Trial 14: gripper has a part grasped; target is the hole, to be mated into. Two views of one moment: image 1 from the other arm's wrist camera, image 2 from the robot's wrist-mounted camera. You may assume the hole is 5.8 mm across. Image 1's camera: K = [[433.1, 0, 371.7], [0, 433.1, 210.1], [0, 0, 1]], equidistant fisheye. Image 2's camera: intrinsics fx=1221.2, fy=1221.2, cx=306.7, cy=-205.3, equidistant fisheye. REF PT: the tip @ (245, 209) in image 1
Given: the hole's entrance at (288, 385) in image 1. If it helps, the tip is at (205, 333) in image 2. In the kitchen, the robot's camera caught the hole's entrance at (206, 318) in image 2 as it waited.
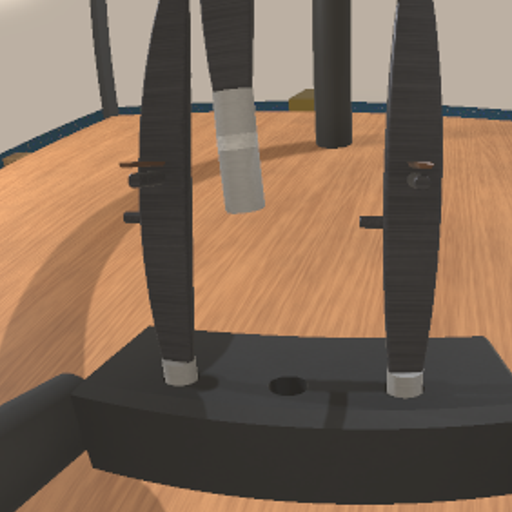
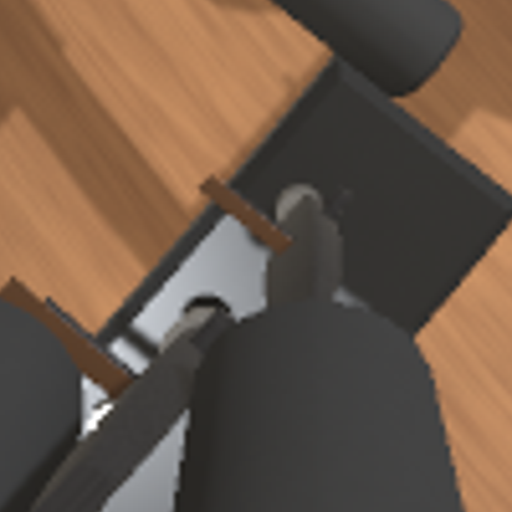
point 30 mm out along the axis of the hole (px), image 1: (282, 172)
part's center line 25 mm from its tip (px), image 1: (227, 11)
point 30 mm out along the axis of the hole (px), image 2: (183, 392)
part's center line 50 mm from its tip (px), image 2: (130, 429)
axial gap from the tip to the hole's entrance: 25.3 mm
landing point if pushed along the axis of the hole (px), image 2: (221, 280)
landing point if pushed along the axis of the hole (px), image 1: (255, 389)

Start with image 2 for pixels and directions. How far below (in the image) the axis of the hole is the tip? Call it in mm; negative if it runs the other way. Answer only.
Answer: -4.5

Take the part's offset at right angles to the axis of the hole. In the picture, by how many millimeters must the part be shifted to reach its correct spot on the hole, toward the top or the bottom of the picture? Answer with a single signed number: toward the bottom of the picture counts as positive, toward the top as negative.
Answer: +4.5 mm

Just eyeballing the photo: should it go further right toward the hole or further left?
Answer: It should go further left.

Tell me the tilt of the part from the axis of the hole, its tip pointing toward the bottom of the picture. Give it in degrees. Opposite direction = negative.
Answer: 8

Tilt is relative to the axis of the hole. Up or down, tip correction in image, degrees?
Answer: Up 8°
